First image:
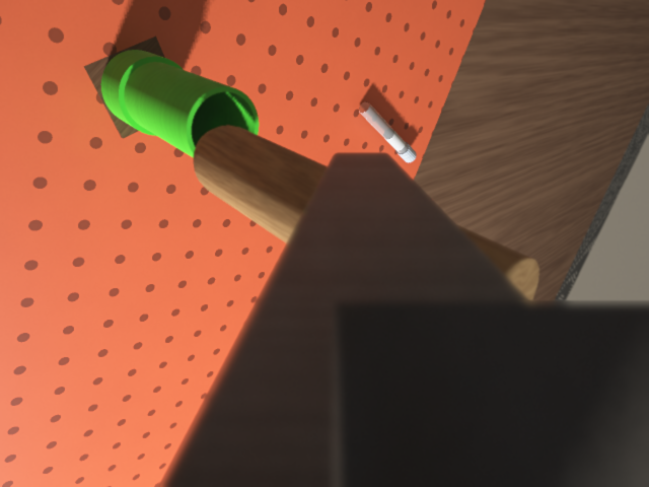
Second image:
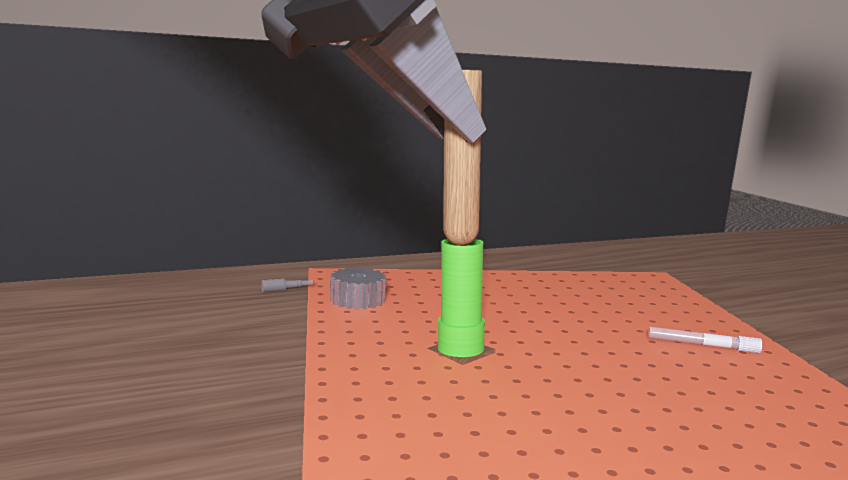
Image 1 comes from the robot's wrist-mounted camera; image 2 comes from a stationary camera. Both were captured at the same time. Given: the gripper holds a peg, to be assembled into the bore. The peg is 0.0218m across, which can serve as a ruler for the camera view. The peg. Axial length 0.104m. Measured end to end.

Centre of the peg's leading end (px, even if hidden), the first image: (212, 152)
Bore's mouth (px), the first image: (224, 129)
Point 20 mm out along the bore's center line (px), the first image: (259, 145)
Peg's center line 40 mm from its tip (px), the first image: (287, 194)
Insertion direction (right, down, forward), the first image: [-0.65, -0.40, 0.65]
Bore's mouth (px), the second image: (462, 242)
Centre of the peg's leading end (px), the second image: (460, 244)
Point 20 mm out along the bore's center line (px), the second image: (462, 210)
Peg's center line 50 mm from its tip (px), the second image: (462, 162)
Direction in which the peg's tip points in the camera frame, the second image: [0.00, 0.98, 0.20]
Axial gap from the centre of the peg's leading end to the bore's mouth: 0.2 mm
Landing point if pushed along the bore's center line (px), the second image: (460, 244)
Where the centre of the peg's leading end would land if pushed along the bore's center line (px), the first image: (212, 152)
